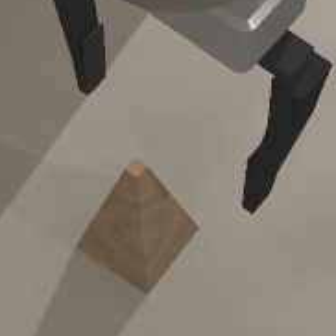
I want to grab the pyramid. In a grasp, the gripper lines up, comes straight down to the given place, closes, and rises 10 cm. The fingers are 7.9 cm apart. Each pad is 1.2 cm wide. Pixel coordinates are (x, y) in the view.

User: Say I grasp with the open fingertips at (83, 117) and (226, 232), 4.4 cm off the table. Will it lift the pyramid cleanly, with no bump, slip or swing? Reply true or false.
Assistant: true
